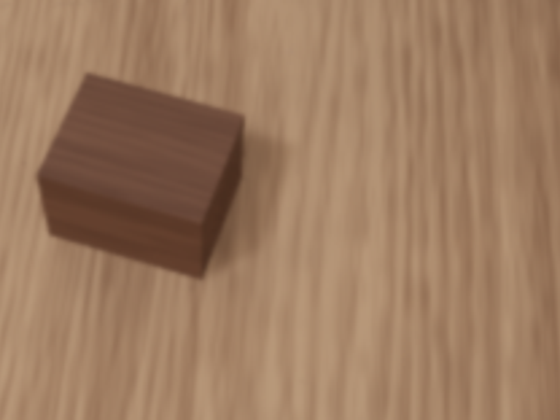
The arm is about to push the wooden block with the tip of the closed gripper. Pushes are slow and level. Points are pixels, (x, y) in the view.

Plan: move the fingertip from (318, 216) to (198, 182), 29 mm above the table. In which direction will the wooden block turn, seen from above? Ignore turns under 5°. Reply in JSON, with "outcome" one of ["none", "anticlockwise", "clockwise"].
{"outcome": "none"}

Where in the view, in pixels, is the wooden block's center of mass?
(144, 176)

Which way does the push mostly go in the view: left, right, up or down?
left
